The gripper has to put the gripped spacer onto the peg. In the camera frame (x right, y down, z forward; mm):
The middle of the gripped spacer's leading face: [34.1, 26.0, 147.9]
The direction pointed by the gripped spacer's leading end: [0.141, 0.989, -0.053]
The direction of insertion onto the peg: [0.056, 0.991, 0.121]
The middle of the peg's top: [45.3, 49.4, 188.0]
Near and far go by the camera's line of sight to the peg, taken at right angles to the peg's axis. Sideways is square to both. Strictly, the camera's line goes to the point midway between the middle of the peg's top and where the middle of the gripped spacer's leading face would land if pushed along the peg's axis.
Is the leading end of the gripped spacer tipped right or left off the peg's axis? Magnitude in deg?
right, 7.0°
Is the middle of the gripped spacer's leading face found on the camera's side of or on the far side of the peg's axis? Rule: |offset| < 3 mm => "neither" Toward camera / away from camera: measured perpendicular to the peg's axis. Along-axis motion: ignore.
camera's side
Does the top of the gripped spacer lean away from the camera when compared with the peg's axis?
yes
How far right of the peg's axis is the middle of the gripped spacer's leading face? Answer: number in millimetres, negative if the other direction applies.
-1.3
